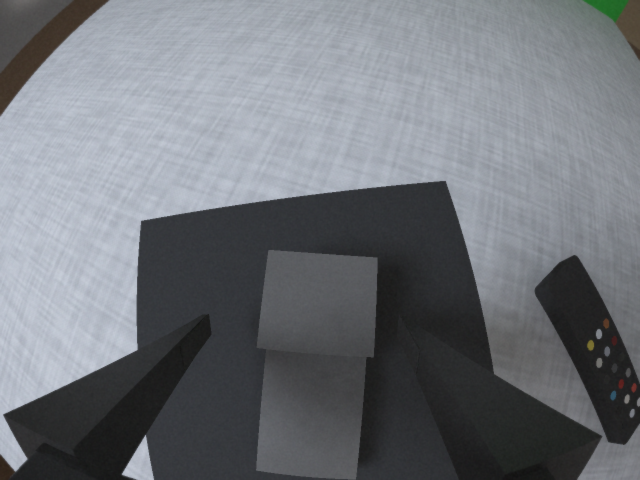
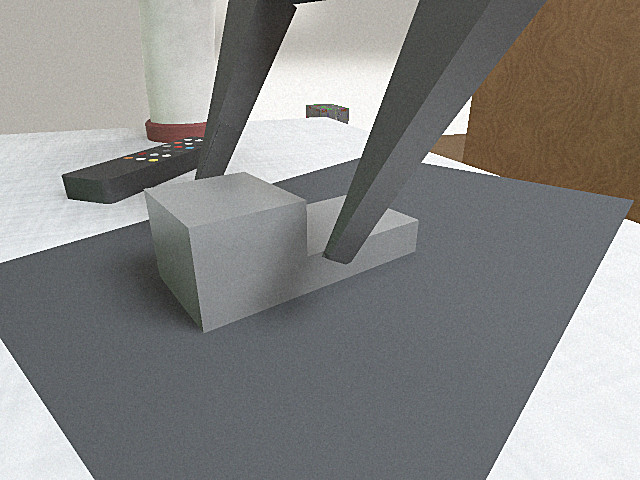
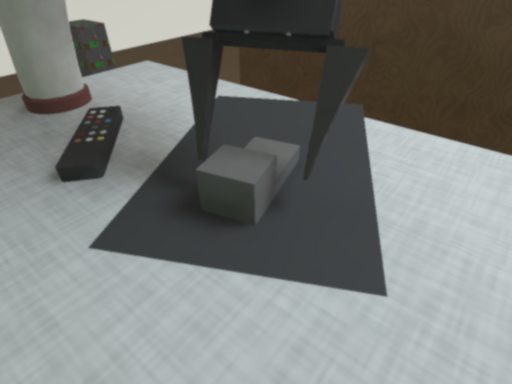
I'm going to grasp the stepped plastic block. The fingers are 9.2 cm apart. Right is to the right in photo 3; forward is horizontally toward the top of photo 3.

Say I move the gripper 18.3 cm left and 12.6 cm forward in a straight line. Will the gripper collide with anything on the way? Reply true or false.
true
